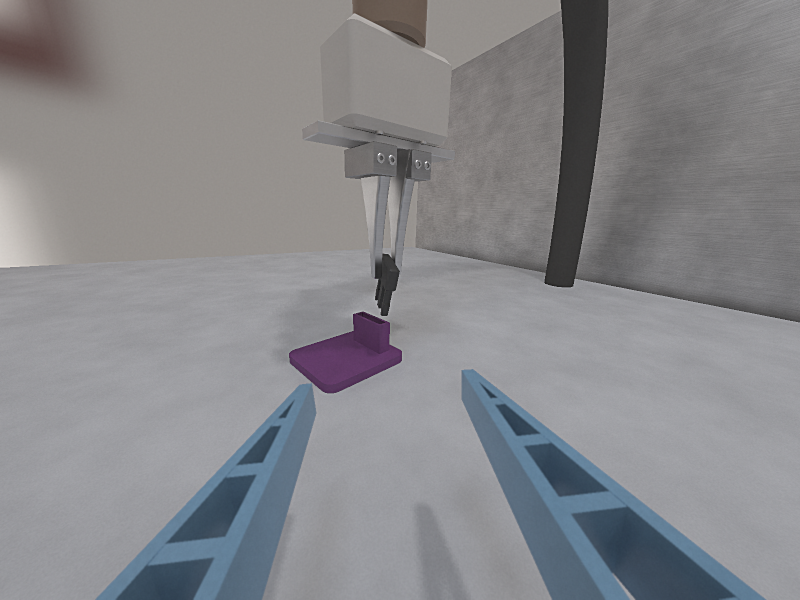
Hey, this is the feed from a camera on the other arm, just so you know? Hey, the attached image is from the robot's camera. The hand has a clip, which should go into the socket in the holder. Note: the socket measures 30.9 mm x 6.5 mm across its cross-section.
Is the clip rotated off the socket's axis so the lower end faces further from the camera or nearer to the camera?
Further
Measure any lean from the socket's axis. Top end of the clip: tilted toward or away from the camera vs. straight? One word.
toward
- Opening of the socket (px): (370, 318)
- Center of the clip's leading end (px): (380, 306)
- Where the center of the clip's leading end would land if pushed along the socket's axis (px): (380, 323)
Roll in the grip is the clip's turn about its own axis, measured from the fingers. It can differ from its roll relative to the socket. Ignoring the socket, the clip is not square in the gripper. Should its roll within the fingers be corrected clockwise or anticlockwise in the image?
Anticlockwise
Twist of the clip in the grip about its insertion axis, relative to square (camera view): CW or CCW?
CW
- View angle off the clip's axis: 62°
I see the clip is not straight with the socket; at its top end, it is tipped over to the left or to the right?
It is tipped to the right.
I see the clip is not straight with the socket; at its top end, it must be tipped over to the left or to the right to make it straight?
It must be tipped to the left.
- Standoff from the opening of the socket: 14 mm
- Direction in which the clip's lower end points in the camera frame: [-0.19, 0.88, 0.43]
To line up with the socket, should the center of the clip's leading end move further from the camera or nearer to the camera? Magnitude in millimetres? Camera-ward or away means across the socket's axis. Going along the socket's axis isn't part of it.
Can't tell exactly from this view: probably between 4 mm further and 15 mm further. A closer look or another angle would help.
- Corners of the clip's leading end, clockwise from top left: (374, 298), (380, 299), (387, 316), (381, 315)
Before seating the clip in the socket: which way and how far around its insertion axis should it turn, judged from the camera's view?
counterclockwise 29°
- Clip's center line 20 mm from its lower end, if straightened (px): (381, 281)
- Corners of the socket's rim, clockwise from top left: (356, 314), (362, 312), (386, 322), (379, 324)
